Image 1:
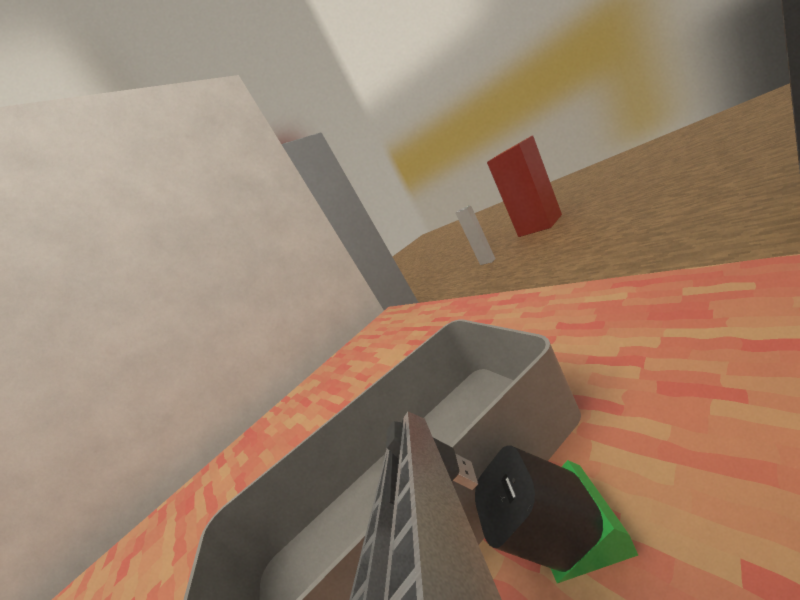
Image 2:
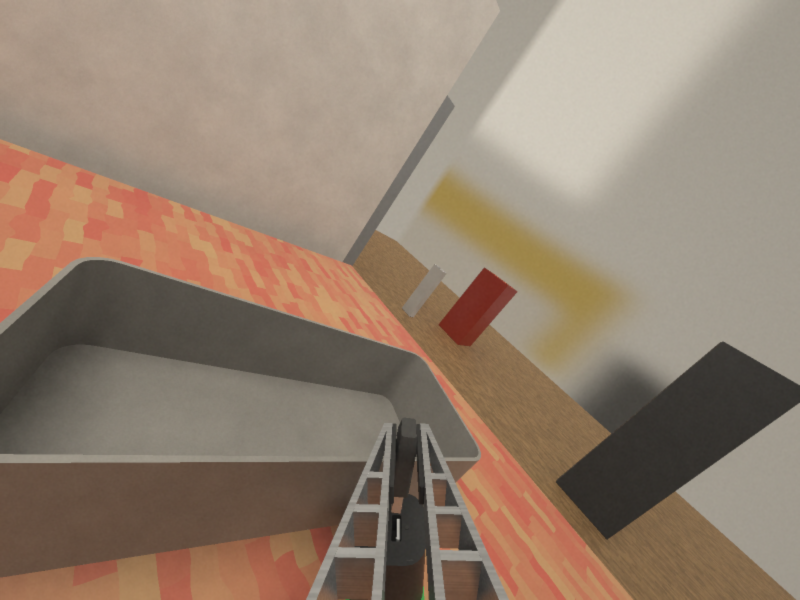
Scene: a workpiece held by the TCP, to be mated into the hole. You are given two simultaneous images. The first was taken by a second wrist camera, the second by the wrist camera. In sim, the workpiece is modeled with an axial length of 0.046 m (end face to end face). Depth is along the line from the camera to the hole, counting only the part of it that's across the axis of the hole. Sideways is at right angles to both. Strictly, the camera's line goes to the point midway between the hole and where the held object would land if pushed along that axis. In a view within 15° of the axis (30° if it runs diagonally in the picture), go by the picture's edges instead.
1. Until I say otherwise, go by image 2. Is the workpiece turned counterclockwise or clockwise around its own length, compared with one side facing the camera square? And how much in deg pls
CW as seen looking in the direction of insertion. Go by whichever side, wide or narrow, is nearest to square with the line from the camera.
Counterclockwise, 8 deg
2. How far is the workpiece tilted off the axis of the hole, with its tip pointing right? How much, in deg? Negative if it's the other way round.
-6
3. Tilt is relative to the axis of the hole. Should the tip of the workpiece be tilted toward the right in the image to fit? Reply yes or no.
yes
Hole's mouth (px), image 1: [508, 487]
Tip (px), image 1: [472, 475]
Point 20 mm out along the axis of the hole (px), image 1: [472, 474]
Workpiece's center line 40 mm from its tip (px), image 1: [401, 439]
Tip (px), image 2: [396, 500]
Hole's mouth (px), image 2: [396, 527]
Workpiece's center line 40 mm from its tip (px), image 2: [407, 437]
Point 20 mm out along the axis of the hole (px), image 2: [396, 499]
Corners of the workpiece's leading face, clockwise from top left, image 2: [392, 488], [400, 489], [400, 513], [391, 512]
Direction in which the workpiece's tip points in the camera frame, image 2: [-0.13, 0.93, 0.34]
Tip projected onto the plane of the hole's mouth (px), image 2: [395, 529]
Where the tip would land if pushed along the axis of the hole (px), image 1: [508, 489]
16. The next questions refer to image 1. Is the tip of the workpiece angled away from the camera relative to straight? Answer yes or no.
yes
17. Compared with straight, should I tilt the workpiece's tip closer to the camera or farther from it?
Closer to the camera.
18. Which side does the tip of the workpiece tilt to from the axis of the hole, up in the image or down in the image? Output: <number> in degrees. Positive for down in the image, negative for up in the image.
4
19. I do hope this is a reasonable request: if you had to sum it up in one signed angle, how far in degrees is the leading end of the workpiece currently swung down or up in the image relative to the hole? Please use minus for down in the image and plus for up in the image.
-4°
